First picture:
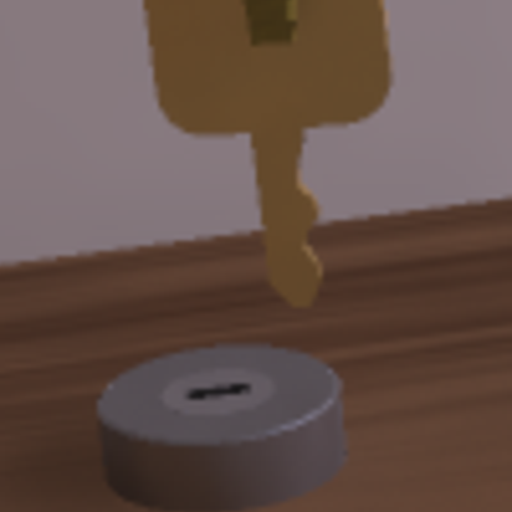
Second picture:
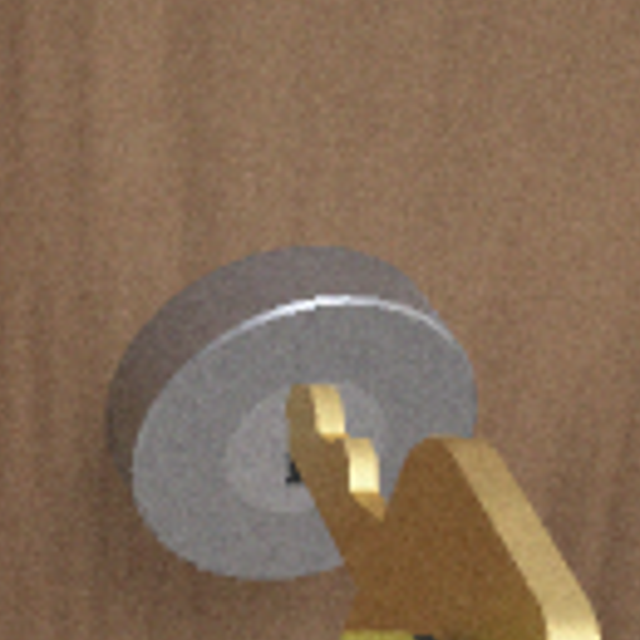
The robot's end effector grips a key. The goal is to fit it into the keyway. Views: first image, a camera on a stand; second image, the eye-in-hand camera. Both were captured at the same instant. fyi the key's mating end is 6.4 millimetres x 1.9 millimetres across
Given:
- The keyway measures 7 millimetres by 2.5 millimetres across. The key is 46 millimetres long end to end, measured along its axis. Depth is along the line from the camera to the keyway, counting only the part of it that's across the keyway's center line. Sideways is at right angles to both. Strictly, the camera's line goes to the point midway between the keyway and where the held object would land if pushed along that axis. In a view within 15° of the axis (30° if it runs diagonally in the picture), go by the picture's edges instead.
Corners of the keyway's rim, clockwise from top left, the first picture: (185,391), (248,383), (251,391), (187,400)
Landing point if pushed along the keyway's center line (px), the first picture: (308,367)
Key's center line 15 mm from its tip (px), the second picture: (364,513)
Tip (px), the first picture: (302,303)
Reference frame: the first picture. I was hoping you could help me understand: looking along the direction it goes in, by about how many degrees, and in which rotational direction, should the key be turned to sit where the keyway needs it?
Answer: 11° counterclockwise
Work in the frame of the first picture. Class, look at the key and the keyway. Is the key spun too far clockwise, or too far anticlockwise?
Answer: clockwise
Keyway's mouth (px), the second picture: (304,447)
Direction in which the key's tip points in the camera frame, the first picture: [0.10, 0.92, 0.38]
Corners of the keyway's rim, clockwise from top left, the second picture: (290,412), (324,407), (318,481), (286,486)
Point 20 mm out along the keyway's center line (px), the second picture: (394,596)
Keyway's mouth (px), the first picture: (218,391)
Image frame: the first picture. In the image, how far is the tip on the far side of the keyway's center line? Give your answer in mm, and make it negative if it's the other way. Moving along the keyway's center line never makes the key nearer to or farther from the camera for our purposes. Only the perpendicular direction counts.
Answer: 4
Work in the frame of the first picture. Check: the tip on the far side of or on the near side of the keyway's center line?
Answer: Far side
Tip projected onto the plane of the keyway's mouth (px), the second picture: (269,341)
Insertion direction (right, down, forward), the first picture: [0.07, 0.91, 0.41]
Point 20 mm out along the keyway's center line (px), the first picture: (200,221)
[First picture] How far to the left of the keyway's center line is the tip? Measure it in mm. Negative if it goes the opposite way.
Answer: -10
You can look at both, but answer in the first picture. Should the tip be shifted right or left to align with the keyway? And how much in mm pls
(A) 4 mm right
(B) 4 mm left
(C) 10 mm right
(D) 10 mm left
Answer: D
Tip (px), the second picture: (302,393)
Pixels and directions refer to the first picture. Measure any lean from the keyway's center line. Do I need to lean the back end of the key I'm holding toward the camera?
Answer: Yes.
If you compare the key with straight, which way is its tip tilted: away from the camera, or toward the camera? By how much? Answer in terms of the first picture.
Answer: Toward the camera, 2 degrees
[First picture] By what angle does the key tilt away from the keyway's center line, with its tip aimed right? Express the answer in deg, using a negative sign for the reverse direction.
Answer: 2
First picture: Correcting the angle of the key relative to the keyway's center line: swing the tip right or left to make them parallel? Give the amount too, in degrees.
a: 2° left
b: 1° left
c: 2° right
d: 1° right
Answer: a
